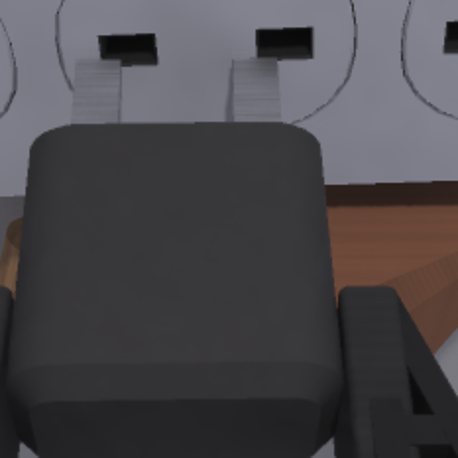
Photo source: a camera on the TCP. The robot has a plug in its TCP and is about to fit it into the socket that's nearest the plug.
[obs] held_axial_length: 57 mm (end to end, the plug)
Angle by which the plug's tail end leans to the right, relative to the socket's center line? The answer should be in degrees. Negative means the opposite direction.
1
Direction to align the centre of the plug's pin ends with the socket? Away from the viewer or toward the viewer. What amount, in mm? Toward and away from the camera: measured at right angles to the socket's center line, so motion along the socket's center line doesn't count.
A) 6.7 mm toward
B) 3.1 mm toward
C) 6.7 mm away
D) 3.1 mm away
B
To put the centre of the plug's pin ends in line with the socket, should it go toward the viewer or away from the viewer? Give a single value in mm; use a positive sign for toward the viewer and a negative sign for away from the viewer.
3.1
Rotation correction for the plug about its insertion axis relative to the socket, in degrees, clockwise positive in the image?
-3
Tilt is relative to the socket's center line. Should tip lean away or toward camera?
away
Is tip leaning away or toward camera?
toward
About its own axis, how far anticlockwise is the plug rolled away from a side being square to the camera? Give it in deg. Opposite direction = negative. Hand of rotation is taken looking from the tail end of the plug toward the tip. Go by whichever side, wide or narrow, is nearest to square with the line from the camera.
1
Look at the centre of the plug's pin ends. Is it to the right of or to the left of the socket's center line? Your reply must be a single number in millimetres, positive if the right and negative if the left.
-4.1
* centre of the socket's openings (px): (206, 47)
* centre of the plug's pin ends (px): (176, 66)
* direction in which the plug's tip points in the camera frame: [-0.02, -0.78, 0.63]
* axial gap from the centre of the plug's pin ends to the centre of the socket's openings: 0.5 mm
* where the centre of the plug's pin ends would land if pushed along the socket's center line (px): (176, 64)
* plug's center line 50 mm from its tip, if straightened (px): (168, 352)
